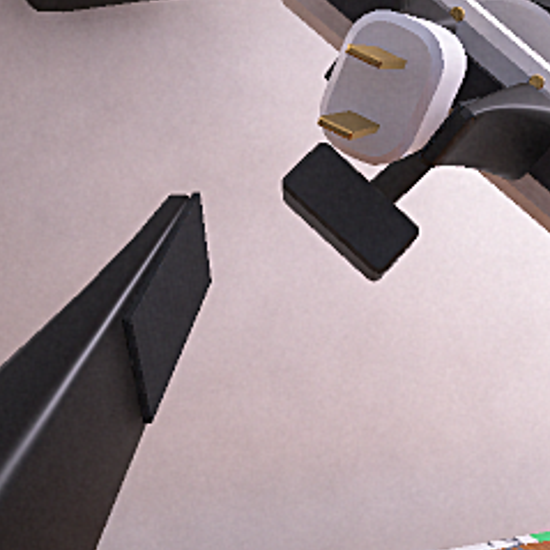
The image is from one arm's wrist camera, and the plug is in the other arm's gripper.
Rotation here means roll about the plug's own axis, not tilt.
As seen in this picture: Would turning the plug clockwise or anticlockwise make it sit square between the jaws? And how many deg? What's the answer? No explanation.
clockwise, 15°
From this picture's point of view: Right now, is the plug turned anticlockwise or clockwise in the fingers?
anticlockwise
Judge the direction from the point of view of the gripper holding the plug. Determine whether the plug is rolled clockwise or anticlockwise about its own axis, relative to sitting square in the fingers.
clockwise
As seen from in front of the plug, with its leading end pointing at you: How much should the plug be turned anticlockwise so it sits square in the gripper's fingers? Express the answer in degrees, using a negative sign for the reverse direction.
-15
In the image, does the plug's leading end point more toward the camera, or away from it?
toward
